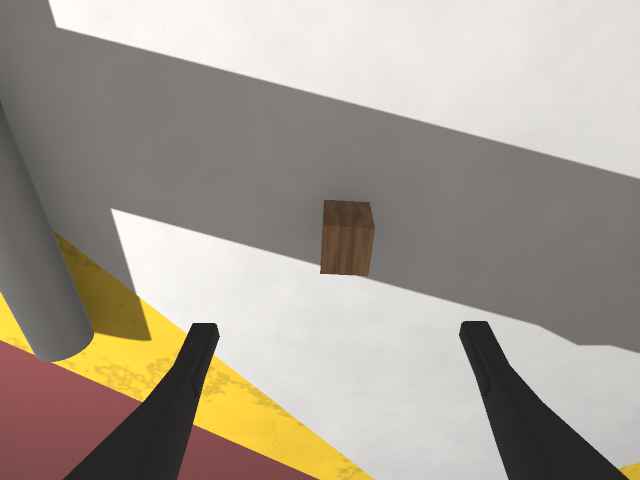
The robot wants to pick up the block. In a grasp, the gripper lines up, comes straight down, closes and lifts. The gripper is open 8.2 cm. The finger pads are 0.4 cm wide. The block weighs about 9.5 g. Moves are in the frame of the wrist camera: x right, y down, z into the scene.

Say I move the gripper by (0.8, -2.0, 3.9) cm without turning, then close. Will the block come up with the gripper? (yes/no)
no

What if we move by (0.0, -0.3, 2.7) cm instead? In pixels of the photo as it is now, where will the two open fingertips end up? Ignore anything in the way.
(236, 306) and (434, 304)

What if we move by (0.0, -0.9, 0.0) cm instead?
(218, 304) and (459, 302)

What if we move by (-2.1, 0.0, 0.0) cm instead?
(158, 329) and (397, 328)

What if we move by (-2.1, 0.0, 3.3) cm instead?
(191, 312) and (381, 310)
